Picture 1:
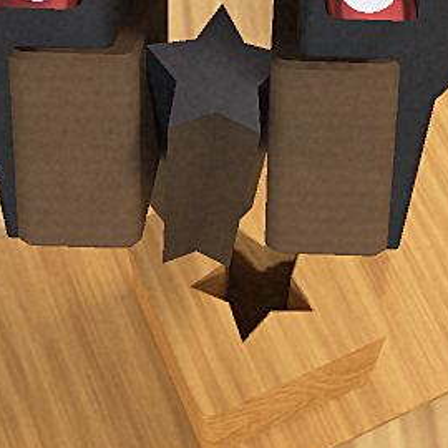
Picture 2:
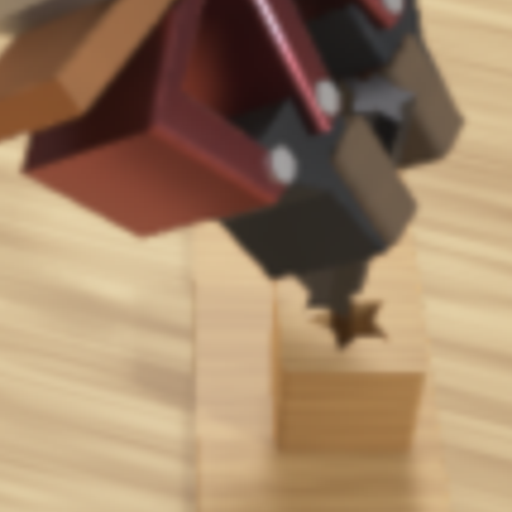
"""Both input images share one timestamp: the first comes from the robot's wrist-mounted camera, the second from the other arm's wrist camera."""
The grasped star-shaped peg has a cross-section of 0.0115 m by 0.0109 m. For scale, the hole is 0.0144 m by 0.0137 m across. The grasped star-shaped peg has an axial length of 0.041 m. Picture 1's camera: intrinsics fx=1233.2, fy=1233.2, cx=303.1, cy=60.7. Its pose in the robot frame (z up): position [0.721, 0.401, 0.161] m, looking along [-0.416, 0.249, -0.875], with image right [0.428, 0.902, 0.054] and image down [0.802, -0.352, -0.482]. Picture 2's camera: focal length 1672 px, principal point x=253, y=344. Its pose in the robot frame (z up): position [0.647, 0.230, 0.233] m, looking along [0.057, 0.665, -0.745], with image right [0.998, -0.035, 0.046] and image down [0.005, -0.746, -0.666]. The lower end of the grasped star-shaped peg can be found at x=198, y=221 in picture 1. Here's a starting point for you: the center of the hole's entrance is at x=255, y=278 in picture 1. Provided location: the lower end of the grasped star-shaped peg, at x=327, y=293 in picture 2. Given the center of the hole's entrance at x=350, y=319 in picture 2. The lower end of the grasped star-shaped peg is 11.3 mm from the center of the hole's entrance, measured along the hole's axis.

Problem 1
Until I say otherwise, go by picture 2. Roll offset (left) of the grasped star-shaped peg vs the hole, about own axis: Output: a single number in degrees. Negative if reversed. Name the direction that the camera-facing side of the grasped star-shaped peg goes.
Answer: +27
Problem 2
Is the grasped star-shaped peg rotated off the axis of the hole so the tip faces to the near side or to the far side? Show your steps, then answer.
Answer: If it were straight, the grasped star-shaped peg would be seen about 44° from end-on
It's seen about 46° from end-on
Its back end leans 46 - 44 = 2° to the far side, so its tip points to the near side
Answer: Near side
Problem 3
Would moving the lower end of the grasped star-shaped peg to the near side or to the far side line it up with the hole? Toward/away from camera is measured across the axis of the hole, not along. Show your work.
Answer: Picture 2: tip at x=327, y=293, hole at x=350, y=319
Picture 1: tip at x=198, y=221, hole at x=255, y=278
Let g be the gap along the axis, d the offset away from picture 2's camera, and s the offset to the right in picture 2
s ≈ -4.3 mm
In picture 2 it looks 3.6 mm out along the axis: 0.68 g + 0.73 d + 0.01 s = 3.6
In picture 1 it looks -6.6 mm across the axis (right is positive): 0.95 d + 0.32 s = -6.6
Solving: g = 11.3 mm, d = -5.5 mm
Answer: Far side
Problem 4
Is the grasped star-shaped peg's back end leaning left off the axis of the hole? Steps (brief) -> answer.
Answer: Tip at x=327, y=293
30 mm back along its center line: x=363, y=153
If it were straight, that would be at x=343, y=155
The difference has a component of 19.9 px right
At about 6.63 px/mm, that's 19.9 / 6.63 = 3.0 mm
Its back end leans asin(3.0 / 30) = 6° that way, so its tip points left
Answer: No
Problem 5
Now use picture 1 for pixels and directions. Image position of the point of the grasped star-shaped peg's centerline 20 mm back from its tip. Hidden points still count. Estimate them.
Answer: x=206, y=161
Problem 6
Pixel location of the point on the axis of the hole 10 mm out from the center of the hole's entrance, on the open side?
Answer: x=257, y=248
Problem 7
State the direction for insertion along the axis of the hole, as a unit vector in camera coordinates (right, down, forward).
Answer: [-0.05, 0.48, 0.87]
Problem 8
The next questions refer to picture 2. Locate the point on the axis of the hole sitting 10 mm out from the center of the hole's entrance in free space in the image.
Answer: x=355, y=278
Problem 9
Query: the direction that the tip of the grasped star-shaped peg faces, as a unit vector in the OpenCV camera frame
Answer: [-0.15, 0.68, 0.72]
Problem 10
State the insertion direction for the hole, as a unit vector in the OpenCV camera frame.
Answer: [-0.05, 0.67, 0.74]
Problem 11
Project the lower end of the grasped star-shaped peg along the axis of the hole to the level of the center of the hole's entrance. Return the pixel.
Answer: x=322, y=339
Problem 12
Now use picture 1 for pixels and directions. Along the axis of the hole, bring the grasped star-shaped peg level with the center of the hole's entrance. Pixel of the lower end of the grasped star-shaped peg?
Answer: x=200, y=257
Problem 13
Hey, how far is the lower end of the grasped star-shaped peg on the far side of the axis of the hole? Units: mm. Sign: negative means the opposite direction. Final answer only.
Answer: +2.7
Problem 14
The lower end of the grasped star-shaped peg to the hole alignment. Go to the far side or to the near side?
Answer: Near side
